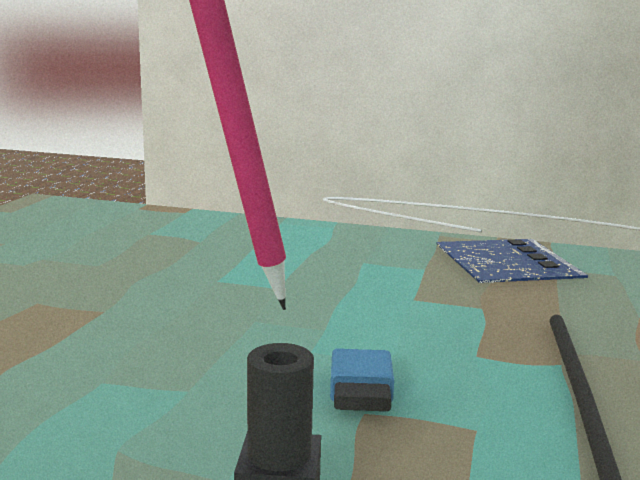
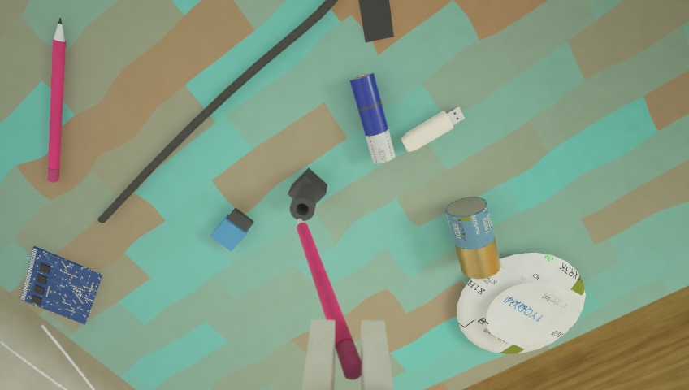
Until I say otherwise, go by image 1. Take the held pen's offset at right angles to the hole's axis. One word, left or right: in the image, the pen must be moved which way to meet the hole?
left

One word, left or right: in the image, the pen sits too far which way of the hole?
right

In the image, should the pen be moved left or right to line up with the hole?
Left

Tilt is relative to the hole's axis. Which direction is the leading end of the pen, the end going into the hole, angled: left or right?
right

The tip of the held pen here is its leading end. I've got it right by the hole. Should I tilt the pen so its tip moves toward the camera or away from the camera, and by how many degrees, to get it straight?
Tip toward the camera, 10.2°

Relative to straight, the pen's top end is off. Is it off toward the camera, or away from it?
toward
